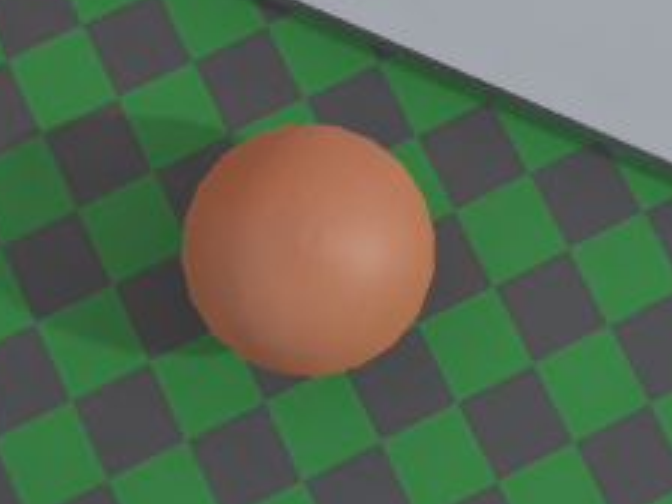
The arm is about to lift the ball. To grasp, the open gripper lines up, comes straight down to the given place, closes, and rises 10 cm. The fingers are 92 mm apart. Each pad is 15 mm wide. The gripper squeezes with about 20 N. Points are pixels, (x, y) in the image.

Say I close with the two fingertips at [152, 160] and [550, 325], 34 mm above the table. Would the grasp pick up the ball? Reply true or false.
true
